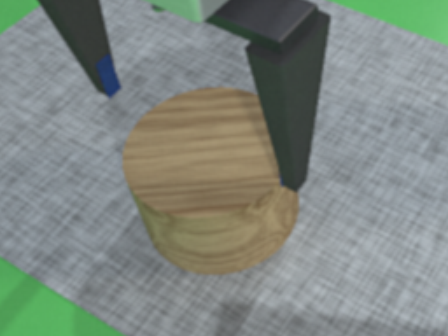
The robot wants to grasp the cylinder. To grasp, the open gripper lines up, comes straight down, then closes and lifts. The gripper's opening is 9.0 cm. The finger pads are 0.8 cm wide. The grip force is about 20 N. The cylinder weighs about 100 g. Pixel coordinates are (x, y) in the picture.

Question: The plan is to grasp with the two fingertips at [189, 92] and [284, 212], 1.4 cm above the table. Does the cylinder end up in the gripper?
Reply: No.
